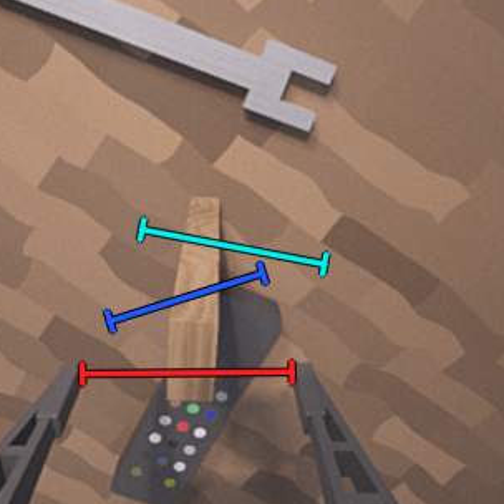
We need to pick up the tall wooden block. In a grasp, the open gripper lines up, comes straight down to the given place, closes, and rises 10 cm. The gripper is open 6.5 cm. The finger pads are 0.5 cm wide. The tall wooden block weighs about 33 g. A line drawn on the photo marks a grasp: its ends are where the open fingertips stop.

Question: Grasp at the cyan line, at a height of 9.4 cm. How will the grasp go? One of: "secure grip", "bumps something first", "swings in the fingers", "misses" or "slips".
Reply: misses
